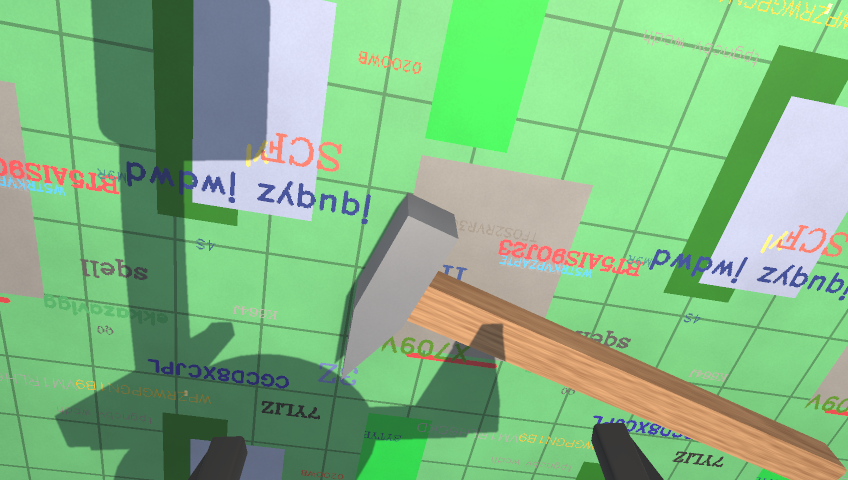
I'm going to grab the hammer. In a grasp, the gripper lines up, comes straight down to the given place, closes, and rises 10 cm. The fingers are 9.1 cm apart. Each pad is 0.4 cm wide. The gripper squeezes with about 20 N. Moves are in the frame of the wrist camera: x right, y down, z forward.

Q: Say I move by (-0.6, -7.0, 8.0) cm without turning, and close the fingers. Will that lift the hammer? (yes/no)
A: no

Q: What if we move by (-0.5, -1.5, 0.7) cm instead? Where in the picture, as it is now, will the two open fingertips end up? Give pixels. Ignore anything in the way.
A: (237, 380) and (567, 369)

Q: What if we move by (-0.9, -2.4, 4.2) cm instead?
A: (258, 327) and (528, 319)

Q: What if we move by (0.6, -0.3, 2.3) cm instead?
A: (291, 406) and (590, 396)

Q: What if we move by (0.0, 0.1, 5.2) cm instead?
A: (292, 393) and (549, 384)
